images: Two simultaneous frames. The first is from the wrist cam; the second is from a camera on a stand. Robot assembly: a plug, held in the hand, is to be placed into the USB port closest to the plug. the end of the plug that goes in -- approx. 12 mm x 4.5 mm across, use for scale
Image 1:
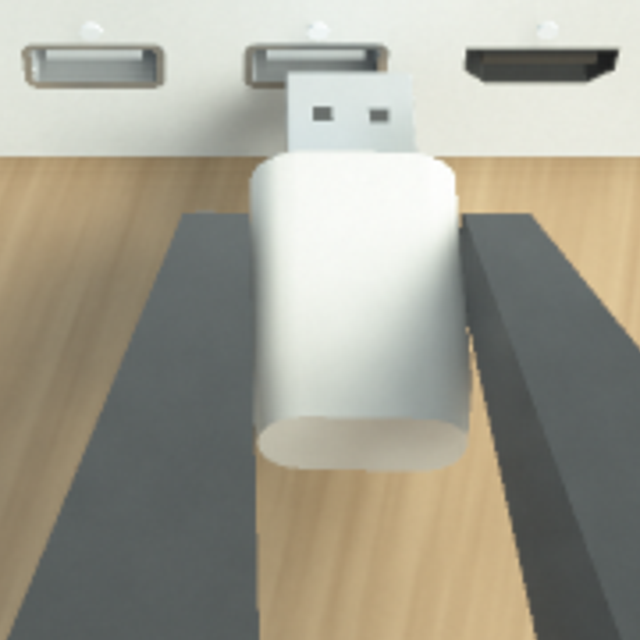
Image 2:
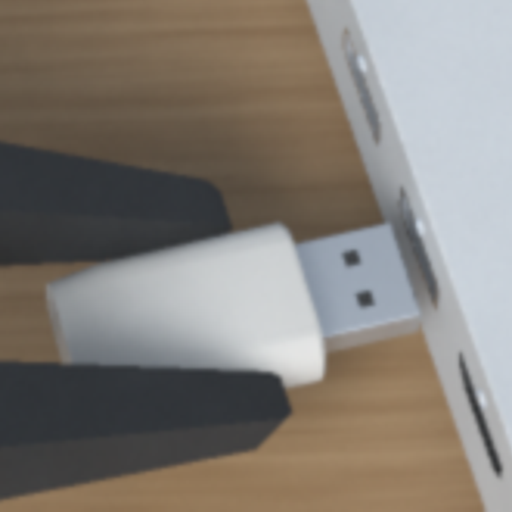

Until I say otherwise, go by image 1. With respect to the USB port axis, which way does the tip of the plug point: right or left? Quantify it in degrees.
0.6° right

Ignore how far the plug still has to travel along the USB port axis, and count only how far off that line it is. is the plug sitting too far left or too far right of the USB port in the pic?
too far right

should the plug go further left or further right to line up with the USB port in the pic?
further left

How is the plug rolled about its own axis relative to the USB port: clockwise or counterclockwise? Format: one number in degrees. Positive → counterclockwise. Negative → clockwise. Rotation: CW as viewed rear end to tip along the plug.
0.0

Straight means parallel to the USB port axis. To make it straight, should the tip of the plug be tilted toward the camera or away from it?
The tip should be tilted 2.2° toward the camera.

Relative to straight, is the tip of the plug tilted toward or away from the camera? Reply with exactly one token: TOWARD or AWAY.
AWAY

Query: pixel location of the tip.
(348, 86)

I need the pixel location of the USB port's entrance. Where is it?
(315, 66)

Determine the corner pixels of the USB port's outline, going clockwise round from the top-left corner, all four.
(253, 49), (380, 49), (376, 82), (252, 82)

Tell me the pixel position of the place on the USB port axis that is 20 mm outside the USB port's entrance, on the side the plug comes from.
(321, 230)

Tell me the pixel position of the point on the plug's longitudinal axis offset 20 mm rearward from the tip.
(354, 249)

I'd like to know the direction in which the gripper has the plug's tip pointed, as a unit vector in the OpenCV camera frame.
[0.04, -0.75, 0.65]

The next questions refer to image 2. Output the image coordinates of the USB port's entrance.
(419, 247)

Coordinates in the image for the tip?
(404, 276)

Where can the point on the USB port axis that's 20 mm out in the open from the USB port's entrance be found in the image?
(252, 291)

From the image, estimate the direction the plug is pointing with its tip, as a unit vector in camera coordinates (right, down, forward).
[0.97, -0.19, 0.16]

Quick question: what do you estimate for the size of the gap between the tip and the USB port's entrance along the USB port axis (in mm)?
2.7

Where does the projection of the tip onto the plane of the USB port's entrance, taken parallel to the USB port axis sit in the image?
(427, 270)

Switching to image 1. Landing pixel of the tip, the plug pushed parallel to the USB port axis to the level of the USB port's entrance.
(346, 65)

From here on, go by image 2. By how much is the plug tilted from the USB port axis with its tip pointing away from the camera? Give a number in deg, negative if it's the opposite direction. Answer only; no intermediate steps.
1.6

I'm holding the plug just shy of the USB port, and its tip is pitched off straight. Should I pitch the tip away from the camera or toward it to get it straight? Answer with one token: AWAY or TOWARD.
TOWARD
